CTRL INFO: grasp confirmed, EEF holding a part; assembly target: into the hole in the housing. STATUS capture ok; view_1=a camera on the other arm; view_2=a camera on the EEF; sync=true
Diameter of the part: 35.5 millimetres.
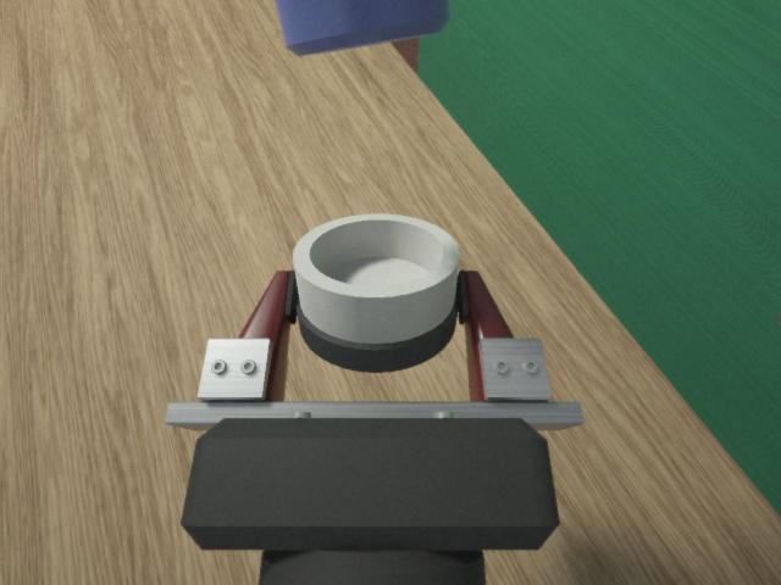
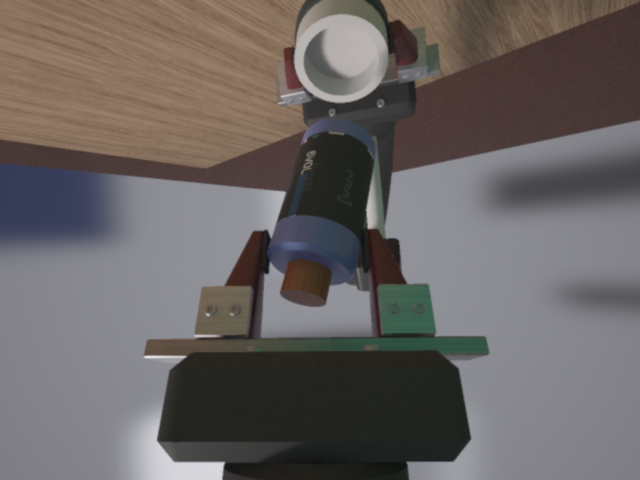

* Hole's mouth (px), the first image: (376, 248)
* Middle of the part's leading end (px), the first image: (368, 44)
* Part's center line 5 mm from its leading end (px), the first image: (365, 17)
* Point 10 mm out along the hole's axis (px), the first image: (375, 218)
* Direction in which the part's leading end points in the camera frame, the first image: [0.14, 0.84, 0.52]
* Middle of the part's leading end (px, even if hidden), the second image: (339, 145)
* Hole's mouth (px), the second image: (340, 64)
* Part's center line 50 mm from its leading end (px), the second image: (318, 234)
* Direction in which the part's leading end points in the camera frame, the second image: [0.20, -0.86, 0.47]
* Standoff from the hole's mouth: 53.6 mm
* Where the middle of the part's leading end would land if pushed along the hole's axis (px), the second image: (341, 72)
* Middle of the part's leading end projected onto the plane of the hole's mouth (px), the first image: (374, 256)

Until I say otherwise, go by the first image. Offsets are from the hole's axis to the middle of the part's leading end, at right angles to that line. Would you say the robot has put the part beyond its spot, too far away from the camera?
No

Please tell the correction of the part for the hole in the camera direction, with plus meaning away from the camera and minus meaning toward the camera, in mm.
+4.7 mm

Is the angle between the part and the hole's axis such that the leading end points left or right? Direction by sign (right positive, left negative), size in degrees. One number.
8

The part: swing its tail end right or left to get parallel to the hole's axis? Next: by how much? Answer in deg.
Right, 8°

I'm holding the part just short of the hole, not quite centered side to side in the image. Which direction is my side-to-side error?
Leftward.

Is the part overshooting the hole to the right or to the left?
left

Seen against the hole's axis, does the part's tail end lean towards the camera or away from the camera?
Away

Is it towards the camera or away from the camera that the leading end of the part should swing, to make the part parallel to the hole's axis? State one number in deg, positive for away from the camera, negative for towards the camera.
5
